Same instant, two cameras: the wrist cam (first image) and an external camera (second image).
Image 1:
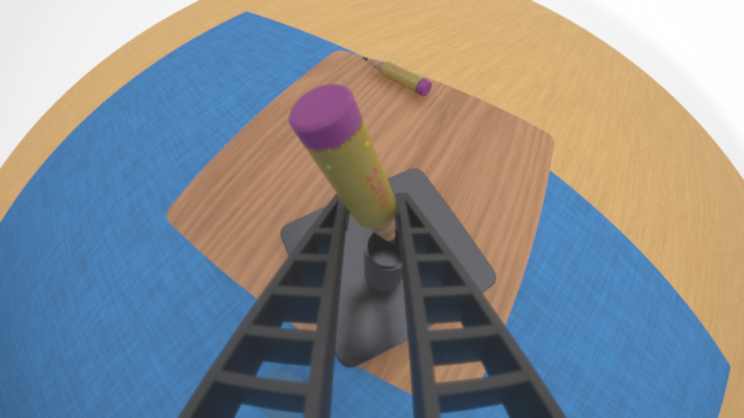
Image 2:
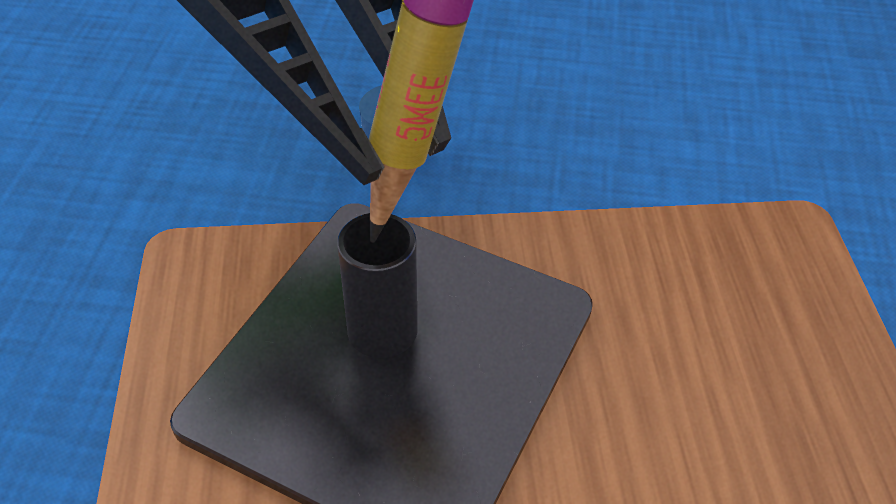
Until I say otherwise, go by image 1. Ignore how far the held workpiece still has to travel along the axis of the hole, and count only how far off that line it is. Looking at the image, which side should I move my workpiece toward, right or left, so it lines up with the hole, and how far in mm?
Left, 2 mm
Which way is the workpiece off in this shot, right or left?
It's off to the right.
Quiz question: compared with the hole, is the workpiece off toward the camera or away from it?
Away from it
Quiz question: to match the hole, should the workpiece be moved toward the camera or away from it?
Toward it
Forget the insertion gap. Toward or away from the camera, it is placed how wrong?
Too far away from the camera
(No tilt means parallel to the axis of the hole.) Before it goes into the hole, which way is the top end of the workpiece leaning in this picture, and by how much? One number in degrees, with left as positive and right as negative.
16°
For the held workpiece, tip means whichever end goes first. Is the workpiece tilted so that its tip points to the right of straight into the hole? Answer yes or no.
yes
